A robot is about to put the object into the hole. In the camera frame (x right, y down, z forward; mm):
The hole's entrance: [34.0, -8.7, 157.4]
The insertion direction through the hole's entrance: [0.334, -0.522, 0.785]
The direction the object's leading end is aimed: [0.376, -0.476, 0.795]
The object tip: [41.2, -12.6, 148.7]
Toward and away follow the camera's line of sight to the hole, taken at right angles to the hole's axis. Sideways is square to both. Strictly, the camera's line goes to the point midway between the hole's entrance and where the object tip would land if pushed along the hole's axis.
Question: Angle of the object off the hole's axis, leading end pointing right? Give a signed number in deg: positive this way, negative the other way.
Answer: 3

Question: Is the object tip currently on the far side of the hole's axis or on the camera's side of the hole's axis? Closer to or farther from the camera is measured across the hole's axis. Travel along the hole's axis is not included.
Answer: camera's side

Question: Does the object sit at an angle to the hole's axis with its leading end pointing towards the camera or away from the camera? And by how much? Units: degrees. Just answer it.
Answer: away, 2°

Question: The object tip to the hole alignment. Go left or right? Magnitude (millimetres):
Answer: left, 7.5 mm
